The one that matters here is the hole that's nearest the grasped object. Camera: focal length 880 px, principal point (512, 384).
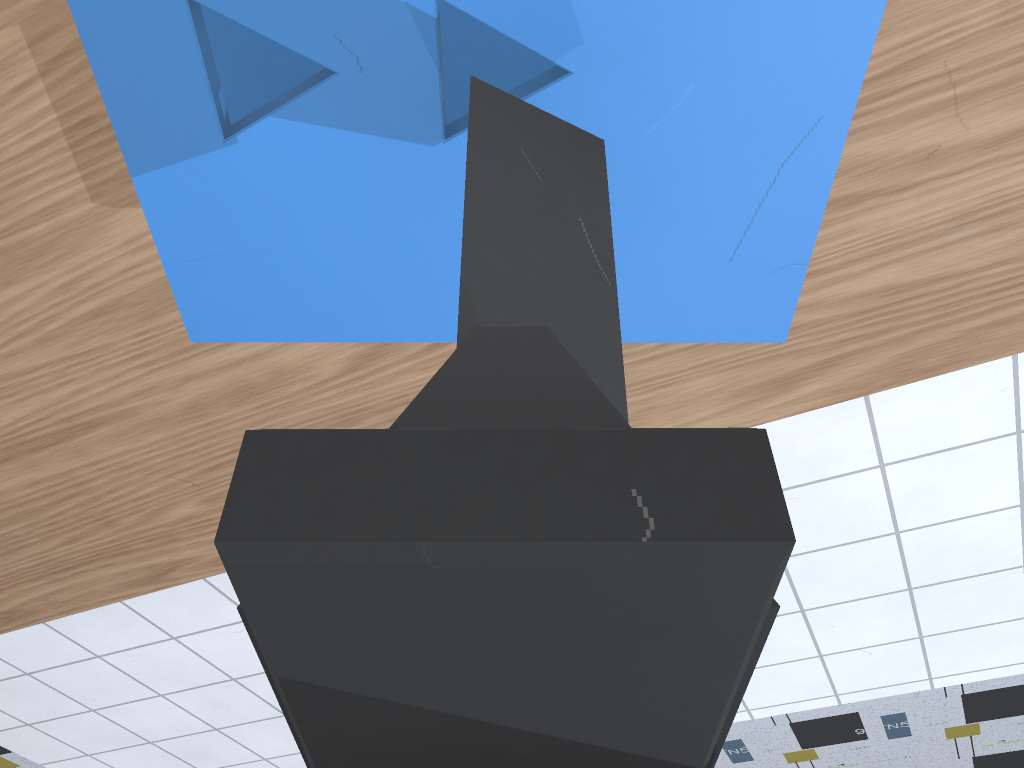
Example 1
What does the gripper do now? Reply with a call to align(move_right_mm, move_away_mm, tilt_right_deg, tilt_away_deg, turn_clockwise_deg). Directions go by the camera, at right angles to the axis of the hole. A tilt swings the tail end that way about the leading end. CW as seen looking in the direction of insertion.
align(-5.6, -4.6, 0, -9, 0)

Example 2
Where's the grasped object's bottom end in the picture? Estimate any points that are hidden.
(517, 140)

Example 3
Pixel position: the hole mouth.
(483, 73)

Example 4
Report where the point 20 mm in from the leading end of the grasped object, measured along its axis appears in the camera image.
(517, 232)

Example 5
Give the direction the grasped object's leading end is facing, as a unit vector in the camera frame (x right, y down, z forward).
[0.00, -0.81, 0.58]

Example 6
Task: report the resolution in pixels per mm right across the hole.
6.2

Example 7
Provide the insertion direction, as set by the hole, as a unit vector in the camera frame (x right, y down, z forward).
[0.01, -0.71, 0.70]

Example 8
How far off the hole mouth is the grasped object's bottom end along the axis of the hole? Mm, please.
12.2 mm

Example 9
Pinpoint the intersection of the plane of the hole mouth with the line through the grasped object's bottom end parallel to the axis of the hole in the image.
(517, 101)
